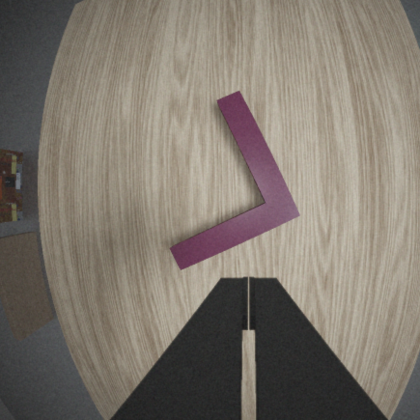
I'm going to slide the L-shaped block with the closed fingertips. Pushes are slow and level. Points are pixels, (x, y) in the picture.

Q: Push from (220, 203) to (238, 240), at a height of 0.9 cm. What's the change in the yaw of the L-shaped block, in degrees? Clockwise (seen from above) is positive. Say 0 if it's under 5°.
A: -12
